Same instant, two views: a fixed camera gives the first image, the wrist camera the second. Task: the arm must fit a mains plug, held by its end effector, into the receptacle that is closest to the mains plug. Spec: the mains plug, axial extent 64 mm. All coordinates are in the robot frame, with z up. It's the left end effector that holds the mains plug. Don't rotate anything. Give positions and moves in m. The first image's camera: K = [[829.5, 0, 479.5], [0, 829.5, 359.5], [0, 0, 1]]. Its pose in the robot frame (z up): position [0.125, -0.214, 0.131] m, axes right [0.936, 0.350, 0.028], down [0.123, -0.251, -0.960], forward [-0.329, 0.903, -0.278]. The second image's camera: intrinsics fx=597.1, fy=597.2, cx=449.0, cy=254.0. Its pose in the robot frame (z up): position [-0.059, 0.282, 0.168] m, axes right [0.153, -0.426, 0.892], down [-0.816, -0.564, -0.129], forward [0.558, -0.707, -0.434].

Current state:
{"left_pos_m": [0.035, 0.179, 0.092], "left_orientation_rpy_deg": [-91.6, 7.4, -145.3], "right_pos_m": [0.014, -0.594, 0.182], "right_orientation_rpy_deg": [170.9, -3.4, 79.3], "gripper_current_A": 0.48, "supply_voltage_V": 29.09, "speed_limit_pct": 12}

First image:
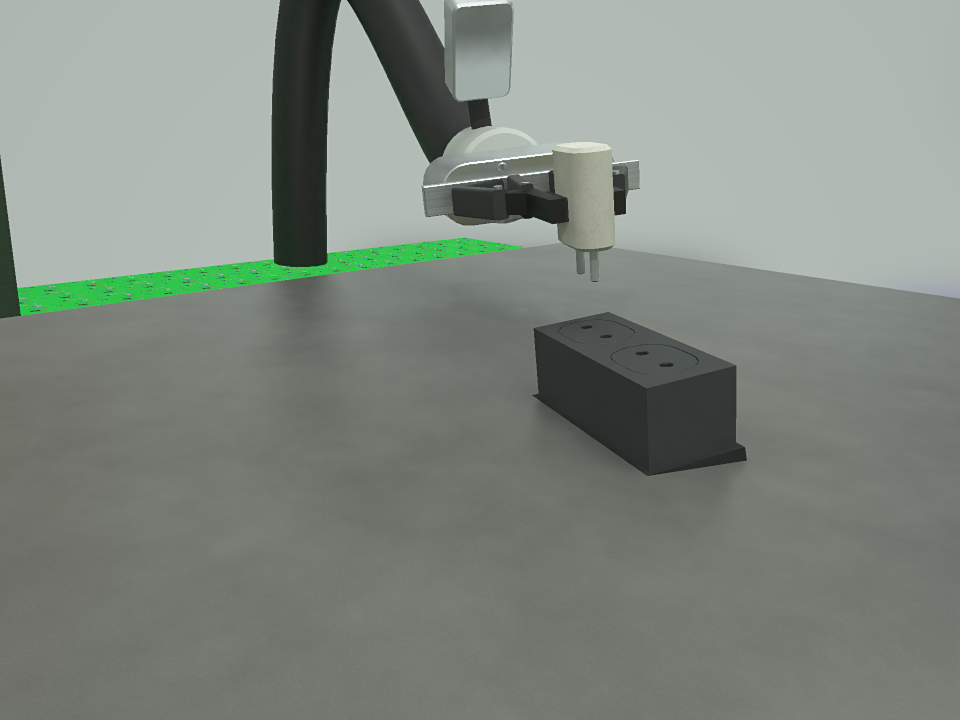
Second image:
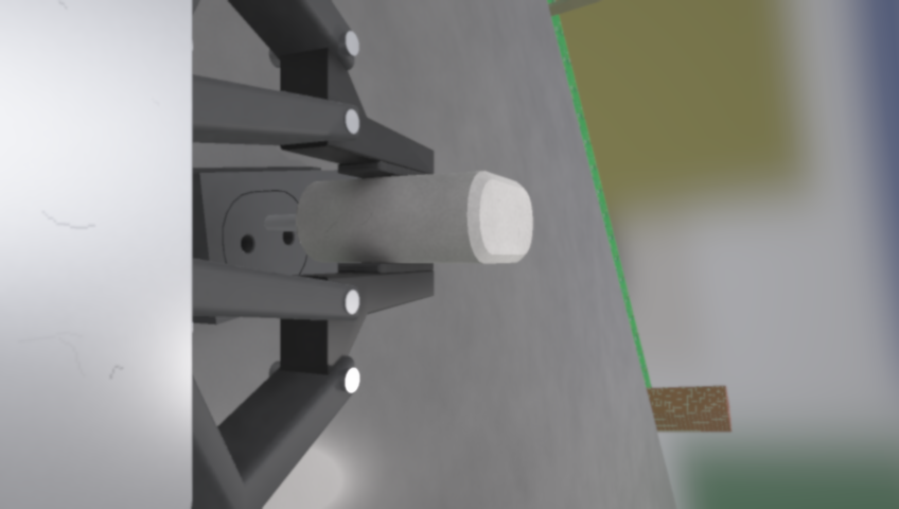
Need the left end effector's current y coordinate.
0.179

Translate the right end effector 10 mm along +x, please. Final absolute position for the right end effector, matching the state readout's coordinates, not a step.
[0.024, -0.594, 0.182]
